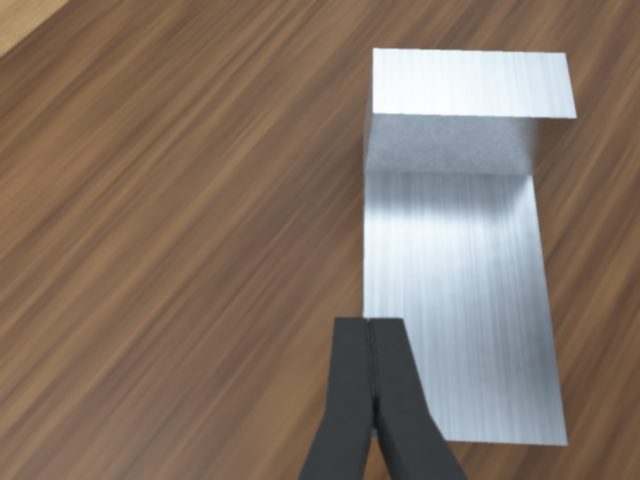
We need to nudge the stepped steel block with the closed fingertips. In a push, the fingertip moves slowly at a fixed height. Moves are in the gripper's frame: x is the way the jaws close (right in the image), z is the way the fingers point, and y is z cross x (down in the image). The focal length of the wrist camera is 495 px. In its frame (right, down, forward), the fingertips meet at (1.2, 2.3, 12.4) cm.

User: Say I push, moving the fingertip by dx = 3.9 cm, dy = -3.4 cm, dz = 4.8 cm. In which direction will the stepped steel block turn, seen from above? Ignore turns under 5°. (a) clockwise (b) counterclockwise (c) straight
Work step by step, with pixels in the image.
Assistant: The push goes from (367, 333) to (497, 134).
In the image, it goes mostly up.
The center of mass is at (452, 207). Projected to the push's height, it's at (460, 193).
The push's line passes through the center of mass.
Pushing up, through the center of mass, slides it with almost no turn.
Answer: c
